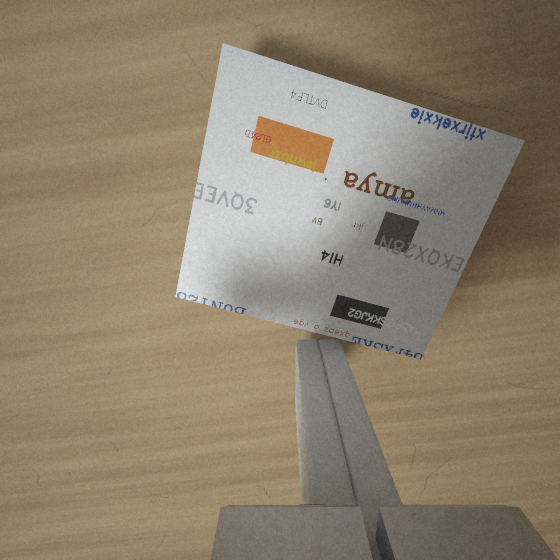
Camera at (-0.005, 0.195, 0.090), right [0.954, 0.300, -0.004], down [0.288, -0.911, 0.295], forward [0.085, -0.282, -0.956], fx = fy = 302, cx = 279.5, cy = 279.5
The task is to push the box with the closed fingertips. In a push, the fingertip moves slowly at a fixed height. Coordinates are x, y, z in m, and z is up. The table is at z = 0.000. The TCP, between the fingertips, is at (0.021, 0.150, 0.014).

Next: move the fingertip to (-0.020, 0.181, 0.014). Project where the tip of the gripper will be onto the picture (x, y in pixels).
(206, 223)

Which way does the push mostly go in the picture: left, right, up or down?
up

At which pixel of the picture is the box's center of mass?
(329, 220)

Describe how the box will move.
It slides, and turns clockwise by about 30° (seen from above).

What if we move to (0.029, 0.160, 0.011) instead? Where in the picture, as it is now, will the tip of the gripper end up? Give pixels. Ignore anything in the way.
(354, 343)
